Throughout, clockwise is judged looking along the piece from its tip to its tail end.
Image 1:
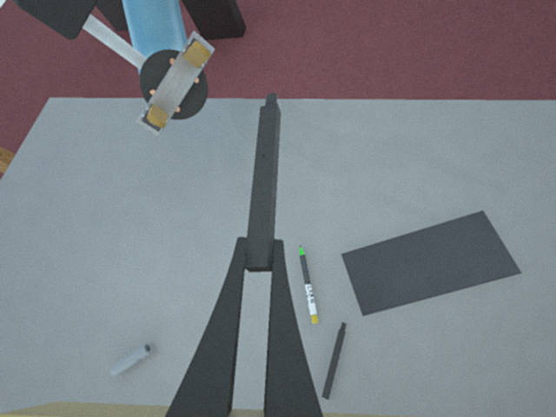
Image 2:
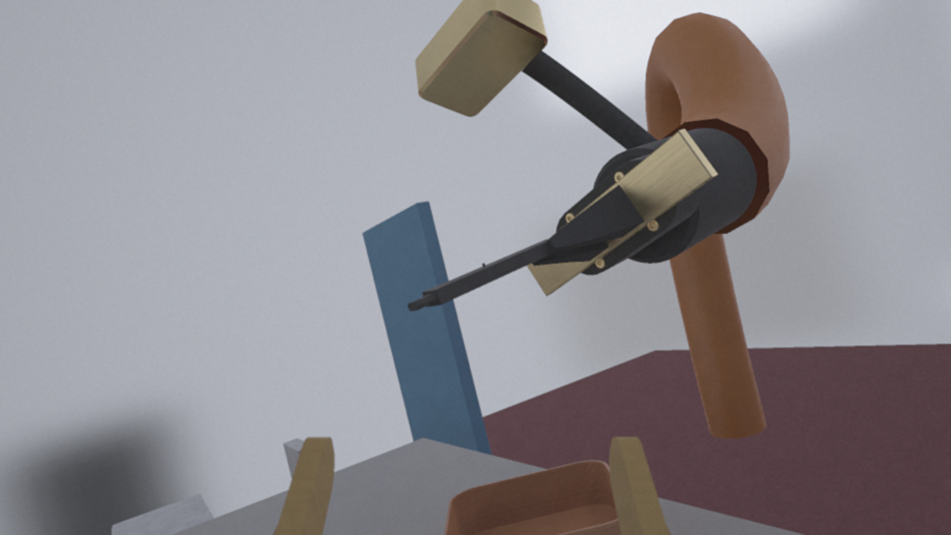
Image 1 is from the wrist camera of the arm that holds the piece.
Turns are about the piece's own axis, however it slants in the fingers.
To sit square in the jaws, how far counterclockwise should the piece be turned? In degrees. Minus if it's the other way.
20.6
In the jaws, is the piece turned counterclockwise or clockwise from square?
Clockwise
